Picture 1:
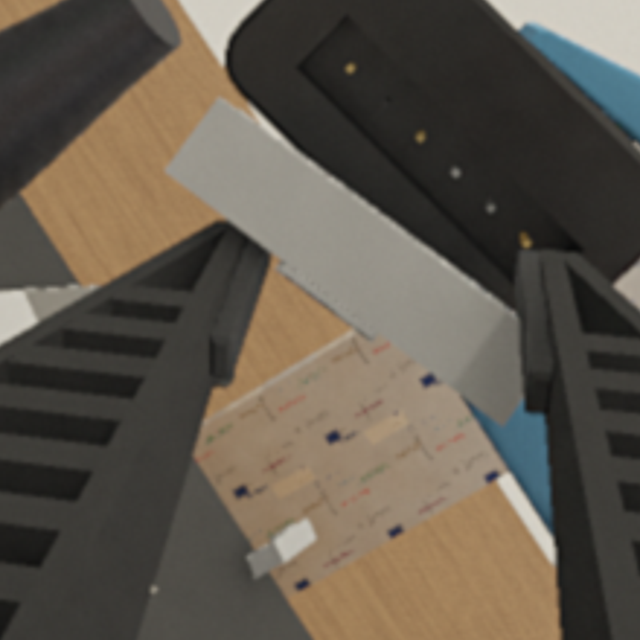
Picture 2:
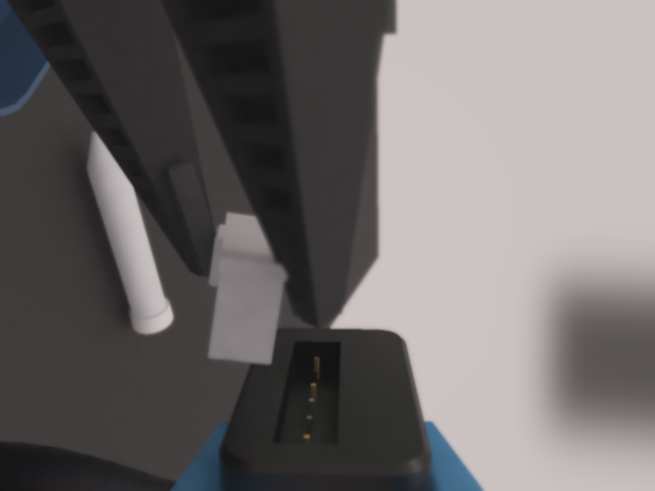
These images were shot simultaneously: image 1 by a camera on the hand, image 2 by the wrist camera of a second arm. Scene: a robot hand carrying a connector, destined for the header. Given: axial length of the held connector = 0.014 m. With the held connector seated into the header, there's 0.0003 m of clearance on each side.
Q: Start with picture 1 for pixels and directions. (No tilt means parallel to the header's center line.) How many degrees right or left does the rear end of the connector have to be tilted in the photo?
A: 4° left.
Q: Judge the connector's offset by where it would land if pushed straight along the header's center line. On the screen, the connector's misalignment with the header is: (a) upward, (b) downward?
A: (b) downward
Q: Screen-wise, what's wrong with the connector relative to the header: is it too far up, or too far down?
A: It's too far down on the screen.
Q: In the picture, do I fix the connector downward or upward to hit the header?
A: Fix it upward in the picture.
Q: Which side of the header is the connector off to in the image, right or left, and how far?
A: Left, 9 mm
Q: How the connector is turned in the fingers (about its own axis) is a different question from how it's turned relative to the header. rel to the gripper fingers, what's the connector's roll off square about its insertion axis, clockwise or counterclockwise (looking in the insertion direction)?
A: clockwise
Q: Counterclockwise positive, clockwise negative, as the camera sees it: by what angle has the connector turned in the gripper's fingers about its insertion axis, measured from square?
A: -31°
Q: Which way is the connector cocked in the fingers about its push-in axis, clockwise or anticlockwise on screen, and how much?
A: clockwise, 31°
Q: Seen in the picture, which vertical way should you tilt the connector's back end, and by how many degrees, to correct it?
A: Down, 8°
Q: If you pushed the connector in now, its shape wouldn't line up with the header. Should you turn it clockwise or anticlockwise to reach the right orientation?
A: Turn it clockwise.
